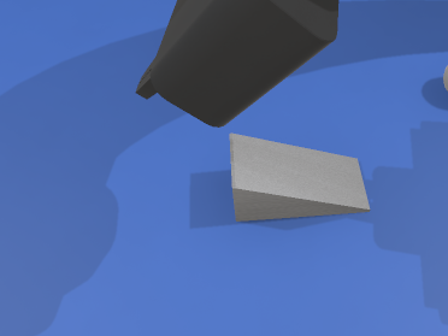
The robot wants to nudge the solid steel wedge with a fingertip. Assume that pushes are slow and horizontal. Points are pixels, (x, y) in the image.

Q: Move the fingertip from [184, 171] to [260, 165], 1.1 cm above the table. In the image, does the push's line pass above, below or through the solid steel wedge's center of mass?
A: Above it

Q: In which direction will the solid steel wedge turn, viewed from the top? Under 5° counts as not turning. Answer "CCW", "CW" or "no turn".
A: CW
